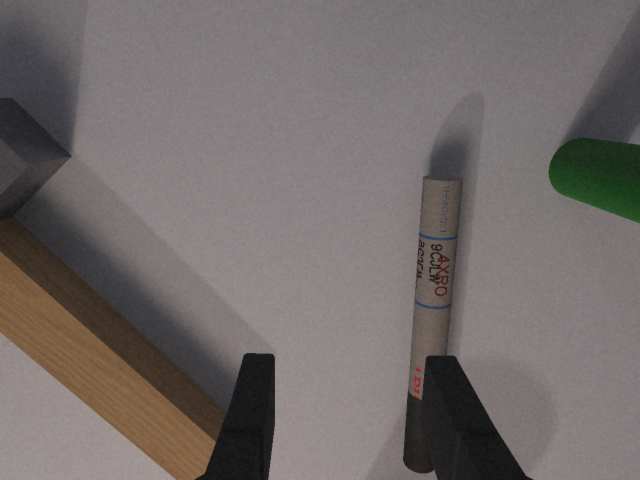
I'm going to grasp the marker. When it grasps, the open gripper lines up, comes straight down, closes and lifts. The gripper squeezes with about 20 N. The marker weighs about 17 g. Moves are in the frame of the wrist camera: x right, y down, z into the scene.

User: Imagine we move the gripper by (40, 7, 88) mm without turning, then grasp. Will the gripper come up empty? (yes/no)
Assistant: yes
